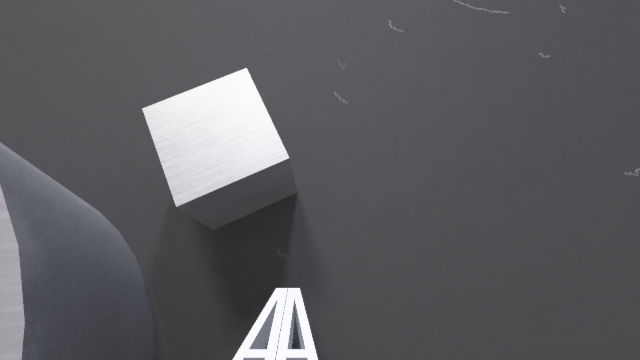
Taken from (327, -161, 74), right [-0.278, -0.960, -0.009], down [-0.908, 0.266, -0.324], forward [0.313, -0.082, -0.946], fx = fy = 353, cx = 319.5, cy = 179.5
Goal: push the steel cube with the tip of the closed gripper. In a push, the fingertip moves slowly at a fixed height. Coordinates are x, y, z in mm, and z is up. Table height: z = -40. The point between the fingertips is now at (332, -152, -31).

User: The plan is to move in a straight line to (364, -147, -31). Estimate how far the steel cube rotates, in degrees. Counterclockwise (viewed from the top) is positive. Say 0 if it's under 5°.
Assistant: 0
